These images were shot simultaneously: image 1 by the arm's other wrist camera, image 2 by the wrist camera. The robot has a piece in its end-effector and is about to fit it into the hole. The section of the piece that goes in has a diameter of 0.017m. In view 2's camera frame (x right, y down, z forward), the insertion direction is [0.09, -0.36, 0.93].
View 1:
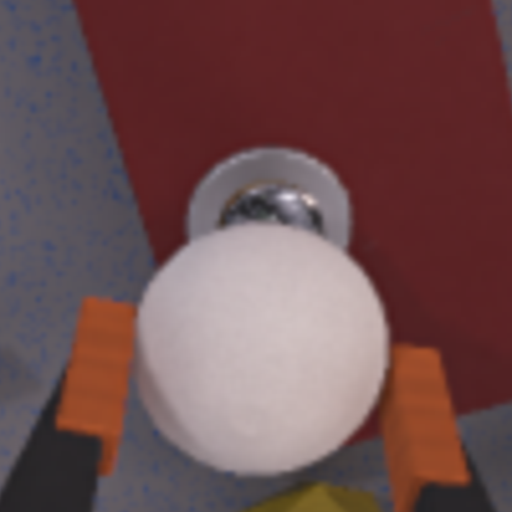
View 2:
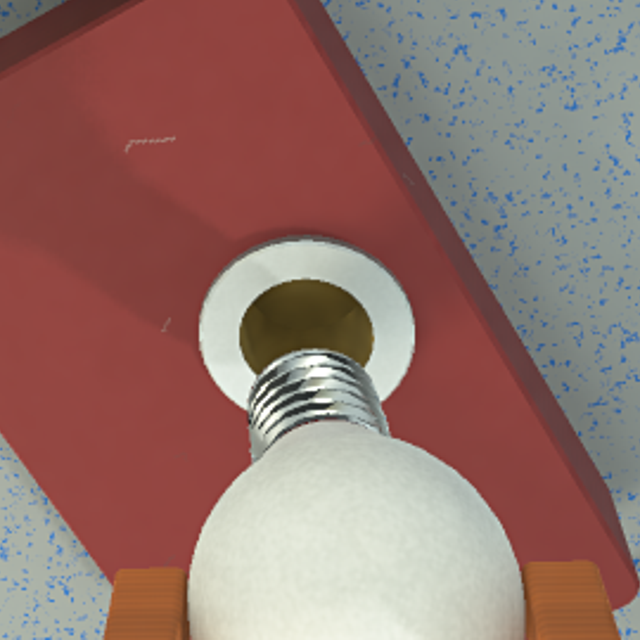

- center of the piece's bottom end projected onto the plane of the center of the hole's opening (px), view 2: (310, 364)
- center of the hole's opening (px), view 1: (269, 227)
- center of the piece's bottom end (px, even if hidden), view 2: (311, 404)
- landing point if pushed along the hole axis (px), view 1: (272, 206)
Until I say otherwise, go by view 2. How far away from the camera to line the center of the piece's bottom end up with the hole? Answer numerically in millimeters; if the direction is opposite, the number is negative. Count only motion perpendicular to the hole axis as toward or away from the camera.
-4.0
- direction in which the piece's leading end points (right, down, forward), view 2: [-0.01, -0.33, 0.94]
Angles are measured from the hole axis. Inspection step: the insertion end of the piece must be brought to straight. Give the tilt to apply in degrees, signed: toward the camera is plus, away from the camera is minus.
2°
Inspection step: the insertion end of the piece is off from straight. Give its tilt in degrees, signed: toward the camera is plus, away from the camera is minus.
-2°
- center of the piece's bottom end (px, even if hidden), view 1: (275, 229)
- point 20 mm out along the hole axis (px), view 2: (308, 427)
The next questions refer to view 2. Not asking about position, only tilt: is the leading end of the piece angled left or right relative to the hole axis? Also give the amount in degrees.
left, 6°
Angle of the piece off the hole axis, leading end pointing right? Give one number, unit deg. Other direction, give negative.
-6
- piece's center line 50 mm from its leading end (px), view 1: (252, 400)
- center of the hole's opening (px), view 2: (306, 338)
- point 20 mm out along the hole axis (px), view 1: (275, 282)
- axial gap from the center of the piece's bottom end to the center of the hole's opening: 9.2 mm
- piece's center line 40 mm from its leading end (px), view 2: (357, 620)
